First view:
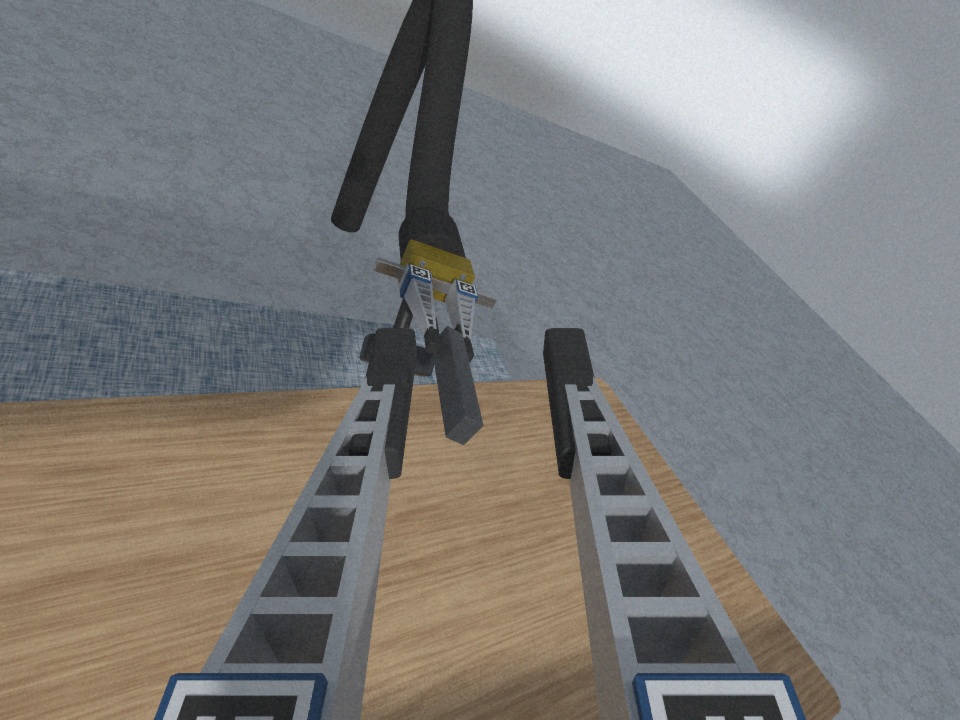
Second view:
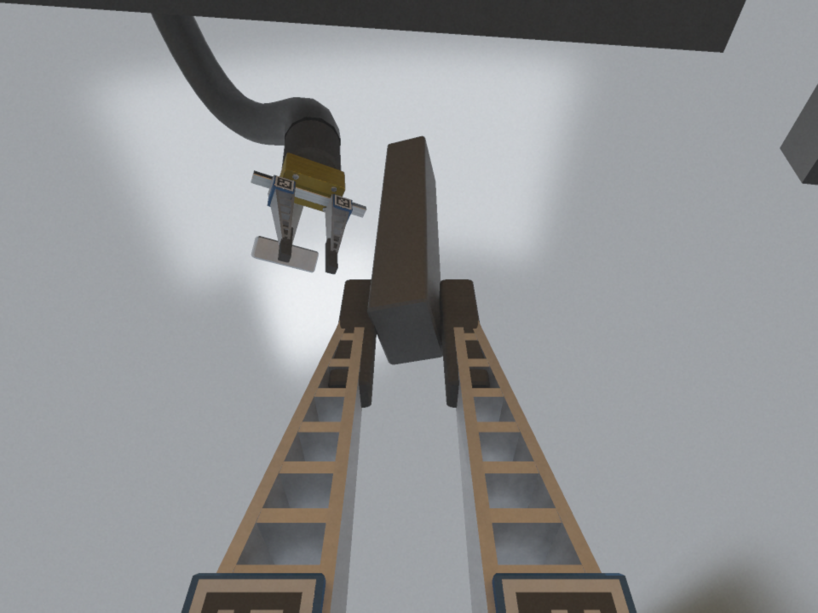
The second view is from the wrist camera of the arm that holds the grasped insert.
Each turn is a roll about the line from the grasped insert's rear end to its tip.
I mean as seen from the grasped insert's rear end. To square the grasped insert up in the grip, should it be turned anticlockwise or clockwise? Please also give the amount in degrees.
Clockwise, 14.3°
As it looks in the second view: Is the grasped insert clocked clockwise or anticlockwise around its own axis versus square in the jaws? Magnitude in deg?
Anticlockwise, 14.3°
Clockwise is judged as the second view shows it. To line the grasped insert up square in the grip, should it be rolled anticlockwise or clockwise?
Clockwise
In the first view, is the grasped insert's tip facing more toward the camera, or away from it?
Toward
